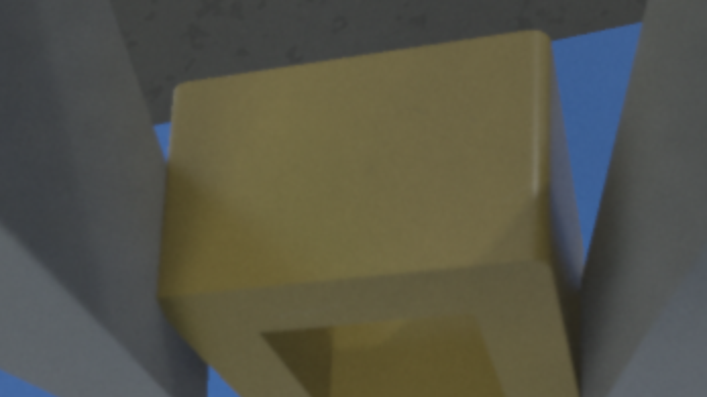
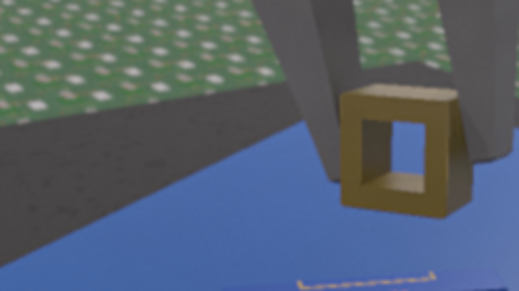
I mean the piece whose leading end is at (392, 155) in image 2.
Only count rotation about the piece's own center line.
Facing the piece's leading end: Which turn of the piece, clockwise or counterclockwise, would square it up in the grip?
Counterclockwise
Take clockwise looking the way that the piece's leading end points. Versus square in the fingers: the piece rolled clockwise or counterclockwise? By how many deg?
13° counterclockwise
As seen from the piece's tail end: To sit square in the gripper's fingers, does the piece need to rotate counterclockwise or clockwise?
Clockwise
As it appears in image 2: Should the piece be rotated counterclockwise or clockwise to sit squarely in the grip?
Counterclockwise
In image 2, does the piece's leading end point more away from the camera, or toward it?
Toward
